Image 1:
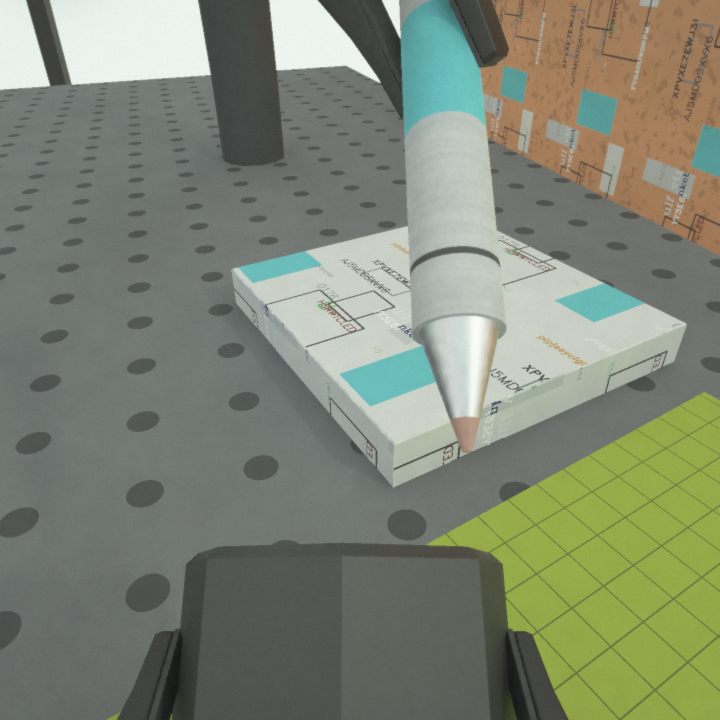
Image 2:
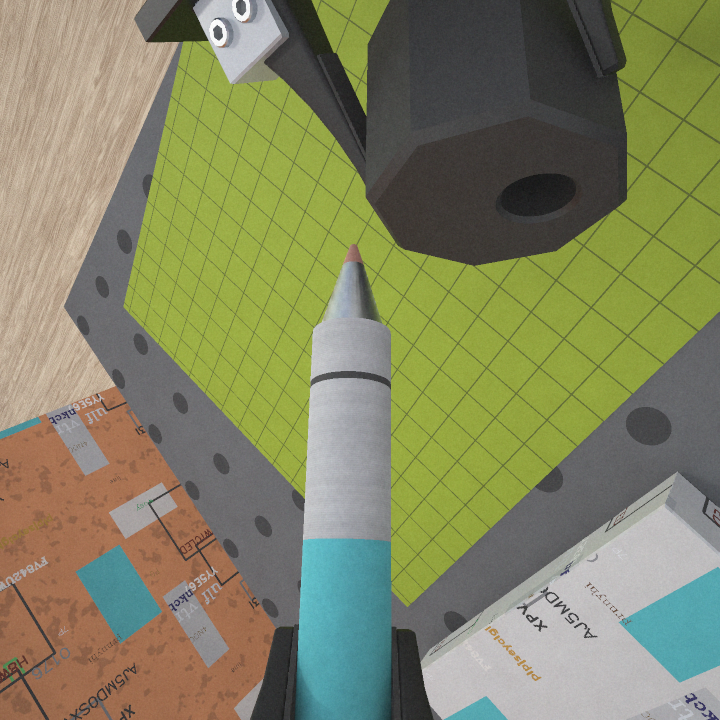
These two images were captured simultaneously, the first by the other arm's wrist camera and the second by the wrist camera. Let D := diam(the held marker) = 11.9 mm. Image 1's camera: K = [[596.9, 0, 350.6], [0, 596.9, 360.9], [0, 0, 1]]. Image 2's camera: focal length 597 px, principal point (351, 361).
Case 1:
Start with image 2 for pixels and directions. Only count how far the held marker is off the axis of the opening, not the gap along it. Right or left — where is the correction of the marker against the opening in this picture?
Right

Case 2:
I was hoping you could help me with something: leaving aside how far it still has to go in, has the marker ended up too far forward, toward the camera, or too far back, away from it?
forward
